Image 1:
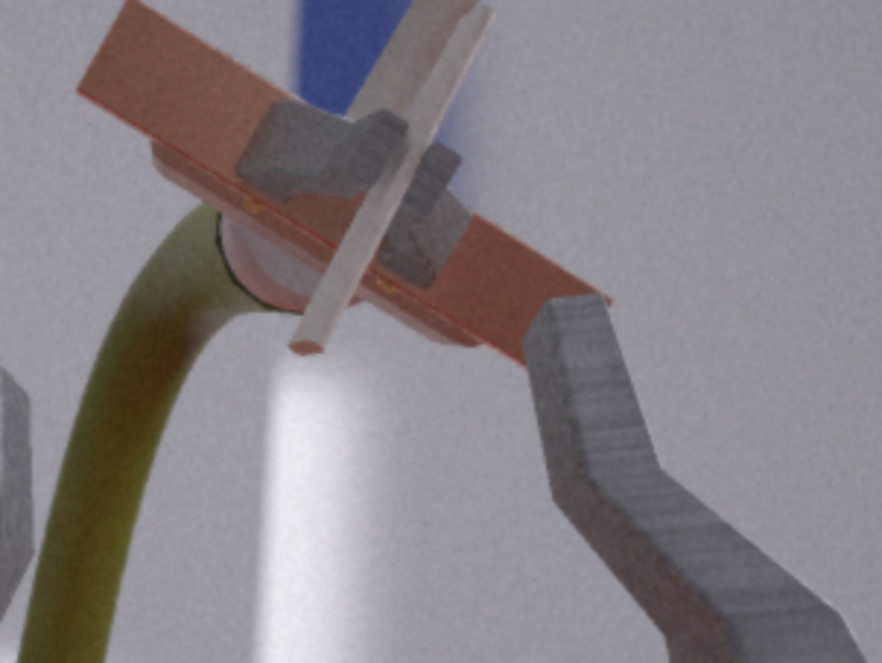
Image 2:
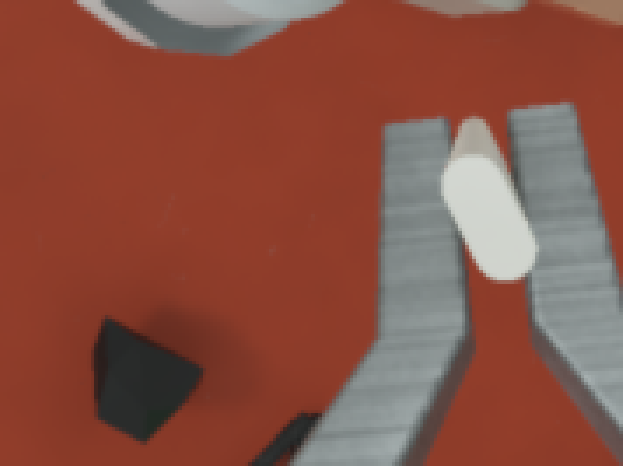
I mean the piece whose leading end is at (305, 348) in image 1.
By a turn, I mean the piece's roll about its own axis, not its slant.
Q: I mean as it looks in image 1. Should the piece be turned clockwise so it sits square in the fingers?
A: No
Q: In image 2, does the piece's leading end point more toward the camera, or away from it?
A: Away
